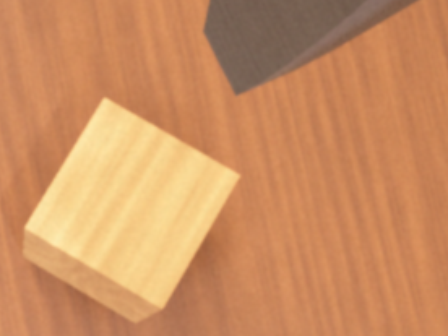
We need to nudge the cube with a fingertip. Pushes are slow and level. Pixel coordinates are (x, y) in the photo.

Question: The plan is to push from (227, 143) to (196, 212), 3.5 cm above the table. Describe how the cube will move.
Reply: It slides, and turns clockwise by about 25° (seen from above).
